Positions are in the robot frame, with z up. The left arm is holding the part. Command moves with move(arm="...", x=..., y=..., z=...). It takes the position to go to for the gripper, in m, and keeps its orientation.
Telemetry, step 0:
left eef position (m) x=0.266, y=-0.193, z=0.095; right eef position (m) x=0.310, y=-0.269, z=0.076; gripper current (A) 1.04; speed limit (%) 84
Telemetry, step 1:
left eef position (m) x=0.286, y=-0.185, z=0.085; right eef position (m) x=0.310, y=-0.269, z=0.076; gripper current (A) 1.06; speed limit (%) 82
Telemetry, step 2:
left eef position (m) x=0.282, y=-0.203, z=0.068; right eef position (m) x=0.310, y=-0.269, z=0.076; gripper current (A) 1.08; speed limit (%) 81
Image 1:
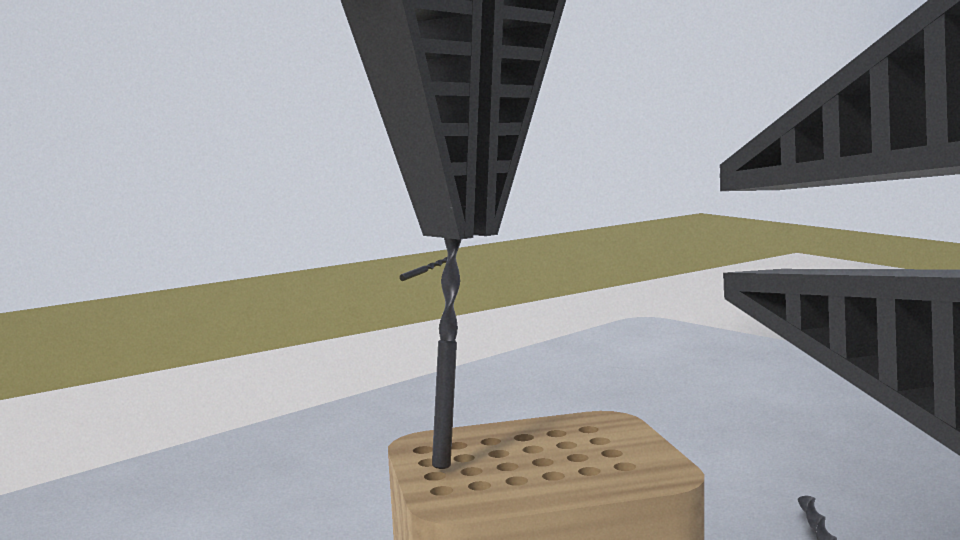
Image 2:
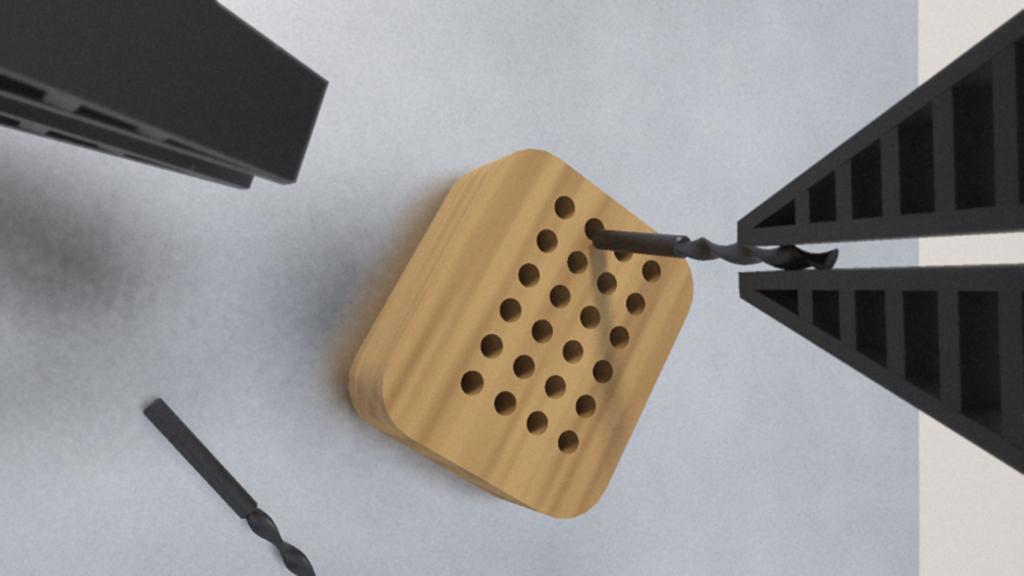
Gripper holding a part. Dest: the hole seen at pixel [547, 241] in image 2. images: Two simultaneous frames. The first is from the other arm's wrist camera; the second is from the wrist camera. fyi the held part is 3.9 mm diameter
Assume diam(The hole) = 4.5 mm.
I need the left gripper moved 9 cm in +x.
move(arm="left", x=0.372, y=-0.203, z=0.068)
